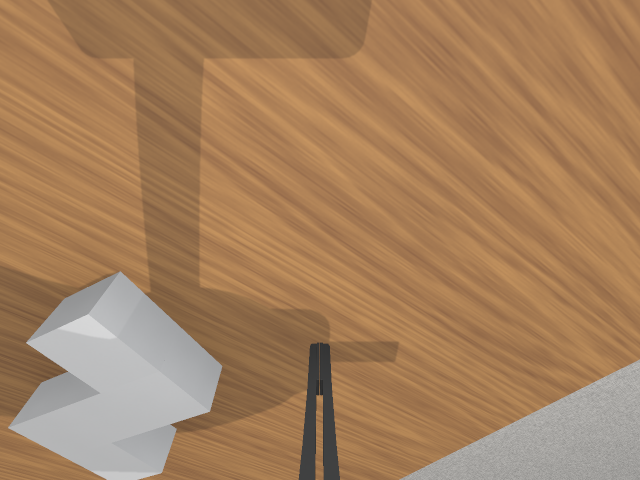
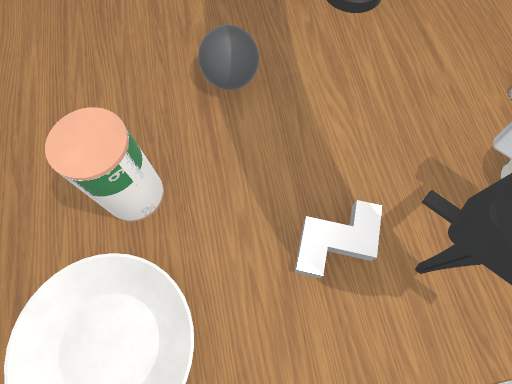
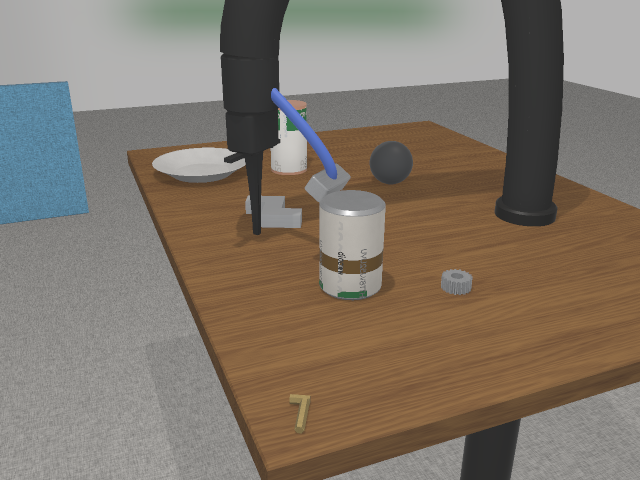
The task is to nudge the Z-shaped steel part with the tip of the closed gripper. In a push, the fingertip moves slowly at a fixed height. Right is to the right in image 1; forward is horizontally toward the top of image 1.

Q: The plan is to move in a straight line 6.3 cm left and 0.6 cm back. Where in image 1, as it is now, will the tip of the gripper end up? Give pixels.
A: (149, 360)

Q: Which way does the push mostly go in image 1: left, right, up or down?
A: left

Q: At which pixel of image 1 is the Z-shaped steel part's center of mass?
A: (118, 395)

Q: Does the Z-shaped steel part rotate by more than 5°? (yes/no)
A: yes
